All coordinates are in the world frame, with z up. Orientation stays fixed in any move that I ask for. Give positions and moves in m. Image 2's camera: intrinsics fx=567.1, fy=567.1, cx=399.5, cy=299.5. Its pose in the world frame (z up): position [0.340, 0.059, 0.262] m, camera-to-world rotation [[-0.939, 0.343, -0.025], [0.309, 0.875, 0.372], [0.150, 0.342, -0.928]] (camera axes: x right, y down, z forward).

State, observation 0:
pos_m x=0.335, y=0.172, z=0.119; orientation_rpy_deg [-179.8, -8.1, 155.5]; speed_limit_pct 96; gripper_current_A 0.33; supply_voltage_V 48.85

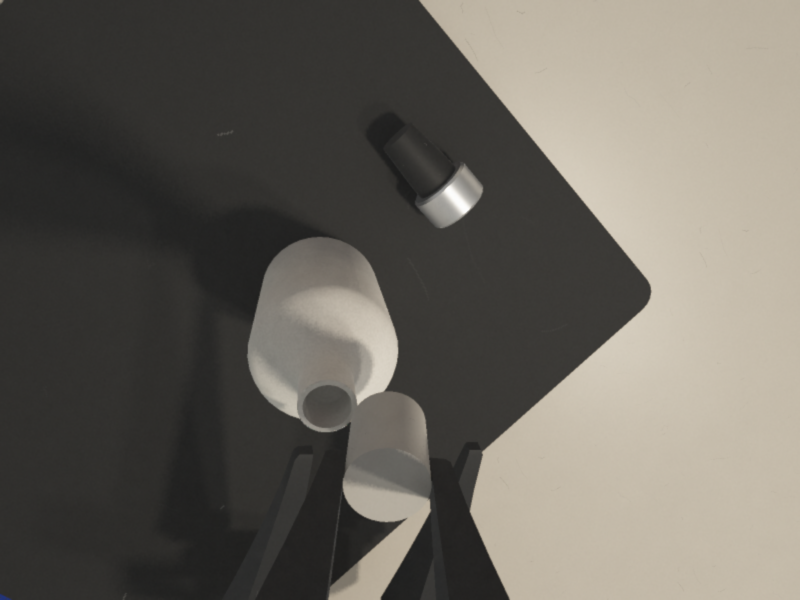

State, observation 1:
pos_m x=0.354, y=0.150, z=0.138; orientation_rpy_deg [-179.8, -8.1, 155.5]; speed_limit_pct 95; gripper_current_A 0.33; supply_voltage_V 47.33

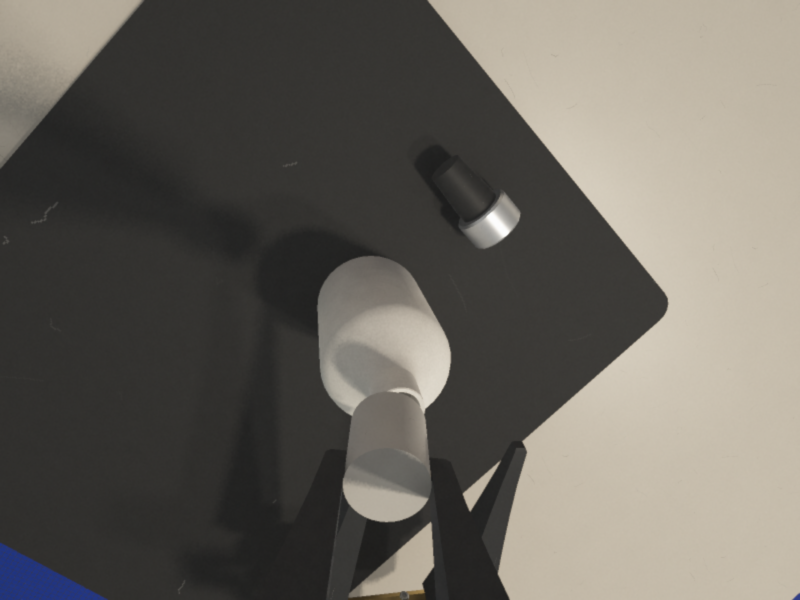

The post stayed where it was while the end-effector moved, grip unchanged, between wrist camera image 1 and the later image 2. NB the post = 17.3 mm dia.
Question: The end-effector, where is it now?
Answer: x=0.354, y=0.150, z=0.138
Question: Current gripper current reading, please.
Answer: 0.33 A
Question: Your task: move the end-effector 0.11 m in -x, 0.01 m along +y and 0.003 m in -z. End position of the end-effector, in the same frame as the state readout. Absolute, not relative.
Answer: x=0.244, y=0.160, z=0.135
